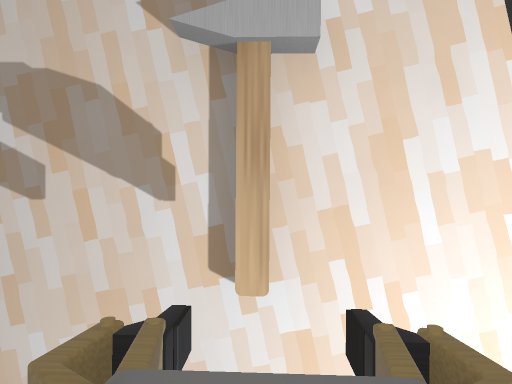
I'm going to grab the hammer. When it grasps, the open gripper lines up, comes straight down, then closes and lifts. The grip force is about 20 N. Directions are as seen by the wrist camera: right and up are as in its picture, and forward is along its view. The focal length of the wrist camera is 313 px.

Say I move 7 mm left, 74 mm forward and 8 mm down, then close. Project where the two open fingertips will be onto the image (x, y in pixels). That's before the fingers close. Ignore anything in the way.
(204, 289) and (300, 291)

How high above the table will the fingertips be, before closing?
7 mm

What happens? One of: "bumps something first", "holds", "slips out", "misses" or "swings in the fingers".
swings in the fingers

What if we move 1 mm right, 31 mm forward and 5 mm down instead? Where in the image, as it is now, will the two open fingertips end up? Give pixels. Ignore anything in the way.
(207, 311) and (330, 314)

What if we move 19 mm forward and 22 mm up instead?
(200, 260) and (333, 262)

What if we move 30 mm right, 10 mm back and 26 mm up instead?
(268, 269) and (438, 272)

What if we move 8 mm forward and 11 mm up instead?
(195, 292) and (339, 295)

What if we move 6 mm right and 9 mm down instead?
(207, 349) and (361, 354)

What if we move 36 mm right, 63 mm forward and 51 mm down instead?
(274, 367) and (376, 371)

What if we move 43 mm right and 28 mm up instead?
(301, 256) and (457, 258)
